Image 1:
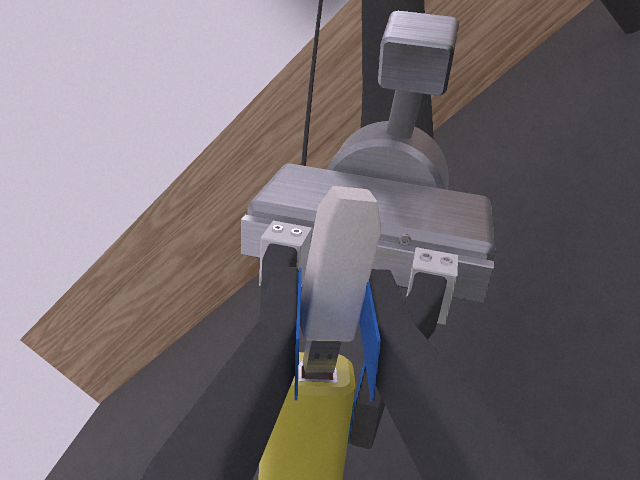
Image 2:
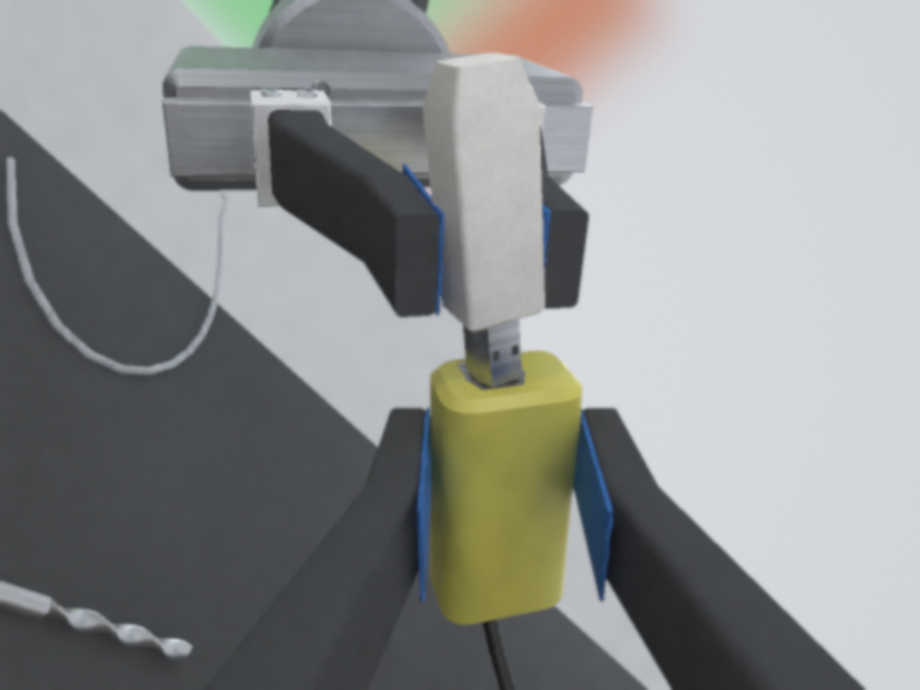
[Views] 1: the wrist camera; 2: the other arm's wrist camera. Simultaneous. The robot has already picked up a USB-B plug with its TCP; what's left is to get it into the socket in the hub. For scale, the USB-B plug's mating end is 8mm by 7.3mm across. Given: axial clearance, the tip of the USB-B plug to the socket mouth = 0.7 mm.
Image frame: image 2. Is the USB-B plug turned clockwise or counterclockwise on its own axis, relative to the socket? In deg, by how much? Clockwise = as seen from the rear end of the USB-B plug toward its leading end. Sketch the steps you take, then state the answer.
Across its leading end, its midline runs from (475, 380) to (517, 367)
Matched to the socket, that would run from (474, 378) to (519, 368)
So it's rolled about 10° counterclockwise
So: 10° counterclockwise

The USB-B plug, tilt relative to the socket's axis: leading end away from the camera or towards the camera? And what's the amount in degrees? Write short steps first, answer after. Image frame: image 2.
If it were straight, the USB-B plug would be seen about 61° from end-on
It's seen about 59° from end-on
Its rear end leans 61 - 59 = 2° towards the camera, so its leading end points away from the camera
So: 2° away

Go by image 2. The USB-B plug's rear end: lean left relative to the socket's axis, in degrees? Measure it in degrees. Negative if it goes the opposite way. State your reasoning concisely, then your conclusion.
Leading end at (497, 373)
50 mm back along its center line: (476, 62)
If it were straight, that would be at (509, 59)
The difference has a component of 32.7 px left
At about 7.22 px/mm, that's 32.7 / 7.22 = 4.5 mm
Its rear end leans asin(4.5 / 50) = 5° that way, so its leading end points right
So: +5

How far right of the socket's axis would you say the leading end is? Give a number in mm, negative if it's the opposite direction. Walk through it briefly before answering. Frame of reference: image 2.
Leading end at (497, 373), socket at (494, 373)
Gap along the axis ≈ 0.7 mm
Pushed straight in, it lands at (496, 377)
Its miss has a component of 2.8 px right
Scale that way ≈ 5.9 px/mm
Offset = 2.8 / 5.9 = 0.5 mm
So: +0.5

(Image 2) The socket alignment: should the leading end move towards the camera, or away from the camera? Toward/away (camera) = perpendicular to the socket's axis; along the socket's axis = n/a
Away

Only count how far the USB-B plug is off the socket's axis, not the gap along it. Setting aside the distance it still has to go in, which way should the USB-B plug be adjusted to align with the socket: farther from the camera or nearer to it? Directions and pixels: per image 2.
Farther
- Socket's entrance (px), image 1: (317, 369)
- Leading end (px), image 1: (316, 364)
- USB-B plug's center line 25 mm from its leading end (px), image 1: (334, 286)
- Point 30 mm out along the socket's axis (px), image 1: (326, 273)
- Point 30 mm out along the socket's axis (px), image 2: (501, 202)
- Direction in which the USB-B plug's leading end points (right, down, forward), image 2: [0.08, 0.88, 0.47]
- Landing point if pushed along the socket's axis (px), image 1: (316, 366)
